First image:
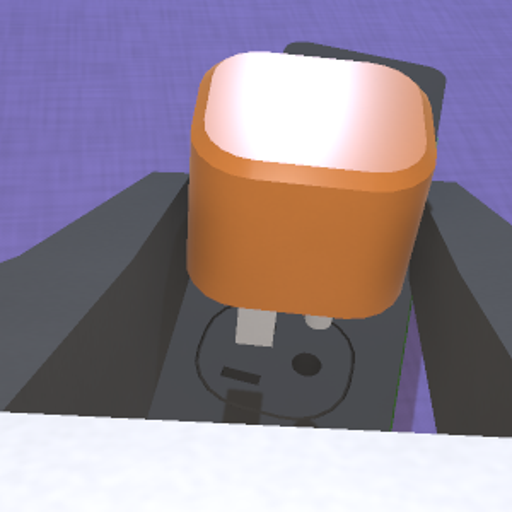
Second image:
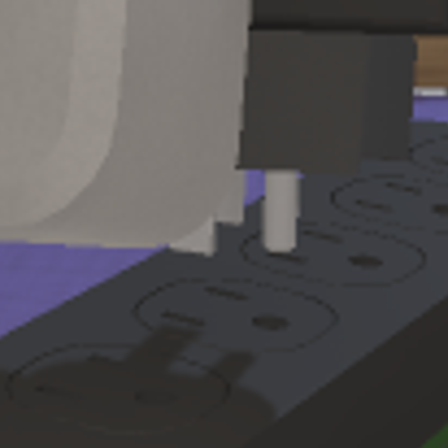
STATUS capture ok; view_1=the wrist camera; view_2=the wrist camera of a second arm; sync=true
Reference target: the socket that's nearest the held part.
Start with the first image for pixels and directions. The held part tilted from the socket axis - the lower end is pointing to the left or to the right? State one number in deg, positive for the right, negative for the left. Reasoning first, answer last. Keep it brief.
Lower end at x=285, y=317
30 mm back along its center line: x=303, y=193
If it were straight, that would be at x=305, y=187
The difference has a component of 1.0 px to the left
At about 6.44 px/mm, that's 1.0 / 6.44 = 0.2 mm
Its back end leans asin(0.2 / 30) = 0° that way
=> 0
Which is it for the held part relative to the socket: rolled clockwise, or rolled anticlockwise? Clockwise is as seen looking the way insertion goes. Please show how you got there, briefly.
Across its lower end, its midline runs from x=239, y=312 to x=330, y=322
Matched to the socket, that would run from x=240, y=306 to x=330, y=328
So it's rolled about 10° anticlockwise
=> anticlockwise
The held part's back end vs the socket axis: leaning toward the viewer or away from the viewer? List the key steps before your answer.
If it were straight, the held part would be seen about 43° from end-on
It's seen about 40° from end-on
Its back end leans 43 - 40 = 3° toward the viewer, so its lower end points away from the viewer
=> toward
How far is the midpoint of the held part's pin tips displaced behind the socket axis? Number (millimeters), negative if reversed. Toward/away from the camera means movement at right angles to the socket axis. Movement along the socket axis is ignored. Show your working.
The first image: lower end at x=285, y=317, socket at x=275, y=356
The second image: lower end at x=240, y=241, socket at x=235, y=313
Let g be the gap along the axis, d the offset away from the first image's camera, and s the offset to the right in the first image
s ≈ 0.5 mm
In the first image it looks 7.0 mm out along the axis: 0.65 g + 0.76 d = 7.0
In the second image it looks 10.6 mm out along the axis: 0.93 g + 0.35 d - 0.14 s = 10.6
Solving: g = 11.8 mm, d = -0.9 mm
=> -0.9
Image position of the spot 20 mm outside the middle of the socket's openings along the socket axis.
x=287, y=281
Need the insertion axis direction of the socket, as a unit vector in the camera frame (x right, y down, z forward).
[-0.09, 0.76, 0.64]
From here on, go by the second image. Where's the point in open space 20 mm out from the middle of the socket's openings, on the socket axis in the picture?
x=242, y=186
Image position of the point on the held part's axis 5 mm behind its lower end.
x=241, y=209
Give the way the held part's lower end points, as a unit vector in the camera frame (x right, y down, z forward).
[-0.03, 0.85, 0.52]
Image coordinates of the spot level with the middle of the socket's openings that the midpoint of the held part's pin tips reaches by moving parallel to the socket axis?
x=236, y=316
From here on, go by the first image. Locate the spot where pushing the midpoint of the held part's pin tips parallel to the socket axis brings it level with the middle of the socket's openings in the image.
x=278, y=360
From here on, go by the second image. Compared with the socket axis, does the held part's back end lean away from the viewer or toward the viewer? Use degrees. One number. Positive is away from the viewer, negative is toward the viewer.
-2
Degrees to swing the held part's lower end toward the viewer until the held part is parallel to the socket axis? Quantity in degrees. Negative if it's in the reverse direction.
2
